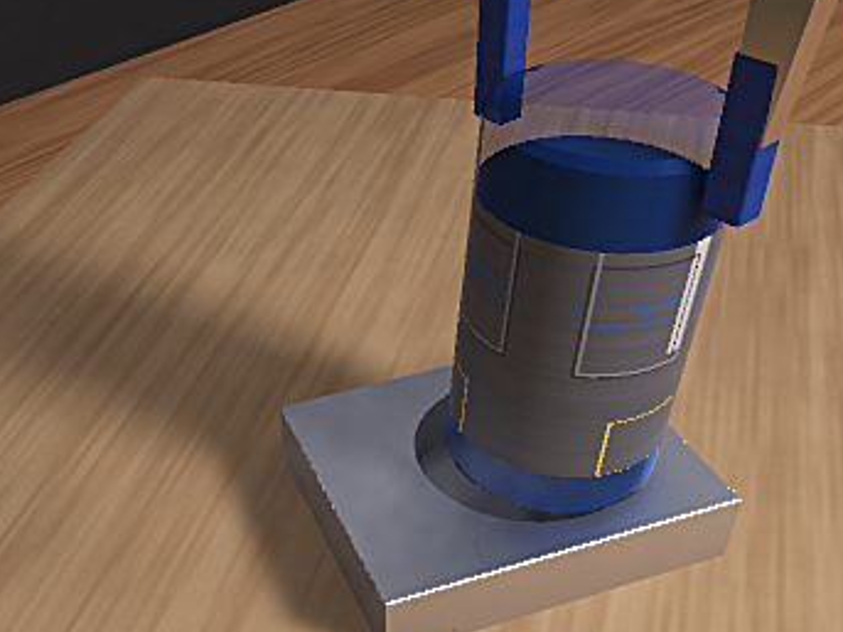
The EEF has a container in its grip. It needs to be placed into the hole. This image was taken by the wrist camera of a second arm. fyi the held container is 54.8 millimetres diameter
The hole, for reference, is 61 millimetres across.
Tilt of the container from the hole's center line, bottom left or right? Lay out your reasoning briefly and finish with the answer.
Bottom at x=548, y=447
50 mm back along its center line: x=581, y=280
If it were straight, that would be at x=570, y=280
The difference has a component of 11.3 px right
At about 4.42 px/mm, that's 11.3 / 4.42 = 2.6 mm
Its upper end leans asin(2.6 / 50) = 3° that way, so its bottom points left
Answer: Left
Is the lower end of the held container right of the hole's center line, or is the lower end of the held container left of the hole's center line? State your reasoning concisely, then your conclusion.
Bottom at x=548, y=447, hole at x=527, y=444
Gap along the axis ≈ 1.5 mm
Pushed straight in, it lands at x=547, y=451
Its miss has a component of 20.7 px right
Scale that way ≈ 3.8 px/mm
Offset = 20.7 / 3.8 = 5.4 mm
Answer: Right
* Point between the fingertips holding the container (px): x=603, y=161
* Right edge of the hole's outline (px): x=644, y=456
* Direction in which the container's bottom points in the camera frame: [0.00, 0.71, 0.71]
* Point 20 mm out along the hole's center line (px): x=534, y=383
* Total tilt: 3°
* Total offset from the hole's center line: 5.9 mm
